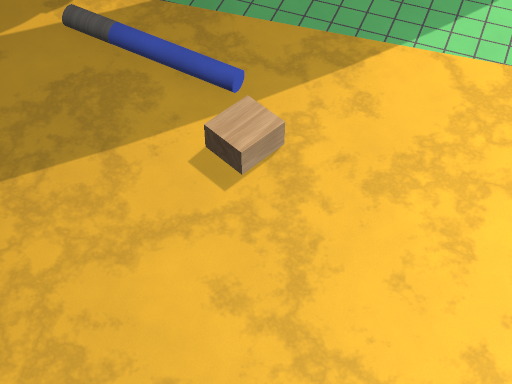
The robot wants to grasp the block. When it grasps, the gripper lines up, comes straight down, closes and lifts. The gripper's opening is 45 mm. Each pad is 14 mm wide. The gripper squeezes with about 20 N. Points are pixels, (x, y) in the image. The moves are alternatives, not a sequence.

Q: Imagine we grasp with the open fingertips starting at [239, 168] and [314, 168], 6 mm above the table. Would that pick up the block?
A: No

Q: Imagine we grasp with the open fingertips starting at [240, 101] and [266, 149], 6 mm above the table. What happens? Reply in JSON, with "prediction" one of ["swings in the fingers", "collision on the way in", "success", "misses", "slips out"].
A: {"prediction": "collision on the way in"}

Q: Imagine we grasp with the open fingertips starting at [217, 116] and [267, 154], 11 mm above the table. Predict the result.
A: It's held firmly, and lifts cleanly.

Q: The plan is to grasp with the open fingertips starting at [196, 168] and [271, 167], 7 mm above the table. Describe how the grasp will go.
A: A finger catches its edge, and pushes it aside.

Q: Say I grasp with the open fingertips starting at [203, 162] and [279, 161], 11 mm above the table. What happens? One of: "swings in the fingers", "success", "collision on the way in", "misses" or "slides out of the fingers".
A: slides out of the fingers

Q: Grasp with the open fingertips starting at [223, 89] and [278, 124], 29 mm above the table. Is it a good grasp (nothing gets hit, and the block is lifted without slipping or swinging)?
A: No.
